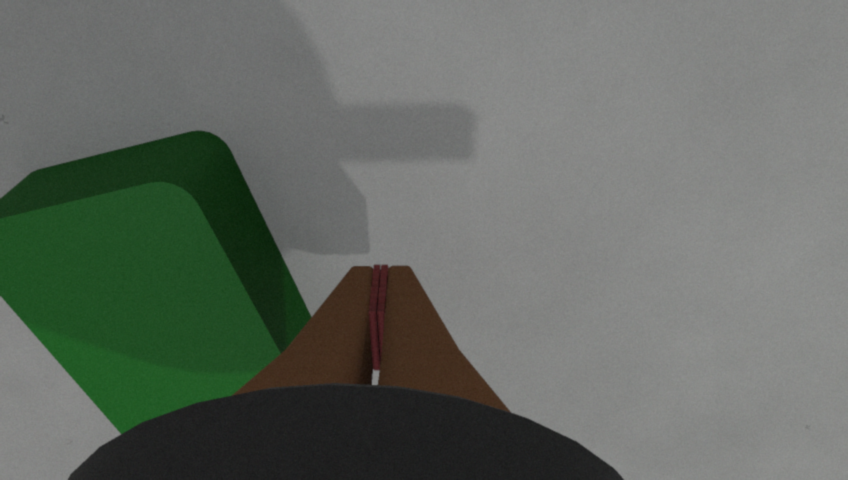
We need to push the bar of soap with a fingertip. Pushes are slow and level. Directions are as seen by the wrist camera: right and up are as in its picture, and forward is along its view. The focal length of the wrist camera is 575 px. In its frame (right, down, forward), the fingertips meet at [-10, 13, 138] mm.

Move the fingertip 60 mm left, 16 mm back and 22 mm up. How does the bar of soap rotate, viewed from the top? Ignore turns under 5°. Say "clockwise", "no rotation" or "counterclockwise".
counterclockwise

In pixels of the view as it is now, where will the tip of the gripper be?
[93, 195]

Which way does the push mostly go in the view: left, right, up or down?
left

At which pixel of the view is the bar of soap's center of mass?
[179, 313]

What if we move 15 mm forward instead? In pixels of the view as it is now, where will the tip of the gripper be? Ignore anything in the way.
[386, 287]
